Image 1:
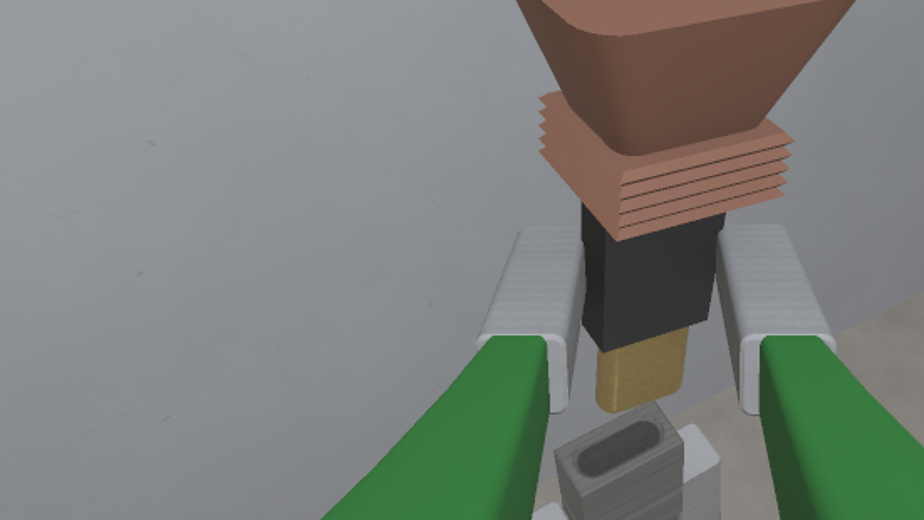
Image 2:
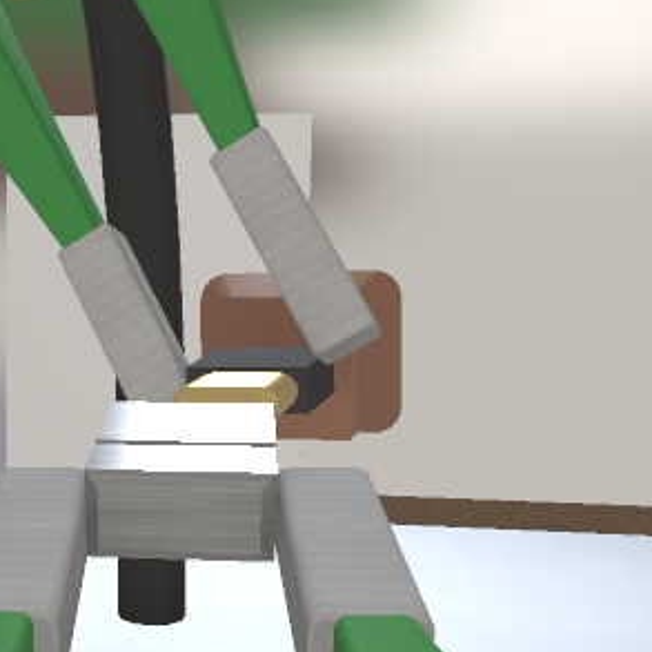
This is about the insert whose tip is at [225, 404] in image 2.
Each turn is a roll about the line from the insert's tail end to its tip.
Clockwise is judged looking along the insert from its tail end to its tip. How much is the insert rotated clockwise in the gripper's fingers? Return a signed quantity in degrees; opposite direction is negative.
-29
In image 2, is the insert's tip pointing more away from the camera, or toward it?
Toward
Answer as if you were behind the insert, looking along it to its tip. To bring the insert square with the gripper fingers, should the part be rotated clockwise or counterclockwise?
Clockwise
